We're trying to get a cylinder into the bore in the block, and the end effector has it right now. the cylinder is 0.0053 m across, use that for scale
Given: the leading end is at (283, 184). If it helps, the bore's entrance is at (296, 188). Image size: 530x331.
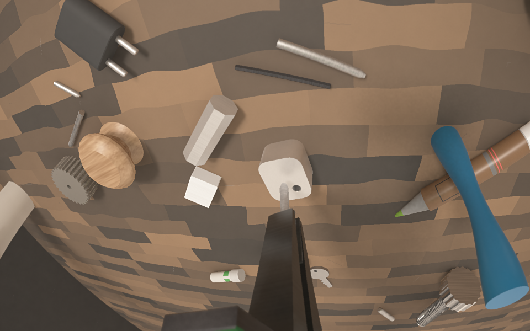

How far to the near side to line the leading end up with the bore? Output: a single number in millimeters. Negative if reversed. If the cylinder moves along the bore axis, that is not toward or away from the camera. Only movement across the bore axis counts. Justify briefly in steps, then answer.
Leading end at (283, 184), bore at (296, 188)
Gap along the axis ≈ 6.4 mm
Pushed straight in, it lands at (285, 177)
Its miss has a component of 9.0 px to the near side
Scale that way ≈ 1.12 px/mm
Offset = 9.0 / 1.12 = 8.0 mm
So: -8.0
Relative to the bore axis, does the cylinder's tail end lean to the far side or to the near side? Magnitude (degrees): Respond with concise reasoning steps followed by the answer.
If it were straight, the cylinder would be seen about 45° from end-on
It's seen about 41° from end-on
Its tail end leans 45 - 41 = 4° to the near side, so its leading end points to the far side
So: near side, 4 degrees
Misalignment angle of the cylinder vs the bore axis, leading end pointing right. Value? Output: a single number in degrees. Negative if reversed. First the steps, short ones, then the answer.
Leading end at (283, 184)
20 mm back along its center line: (284, 207)
If it were straight, that would be at (279, 208)
The difference has a component of 4.9 px right
At about 1.76 px/mm, that's 4.9 / 1.76 = 2.8 mm
Its tail end leans asin(2.8 / 20) = 8° that way, so its leading end points left
So: -8
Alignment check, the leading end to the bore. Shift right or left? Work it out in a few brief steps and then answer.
Leading end at (283, 184), bore at (296, 188)
Gap along the axis ≈ 6.4 mm
Pushed straight in, it lands at (285, 177)
Its miss has a component of 13.0 px left
Scale that way ≈ 1.55 px/mm
Offset = 13.0 / 1.55 = 8.4 mm
So: right
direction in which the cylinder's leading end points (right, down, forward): [0.02, -0.60, 0.80]
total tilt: 9 degrees
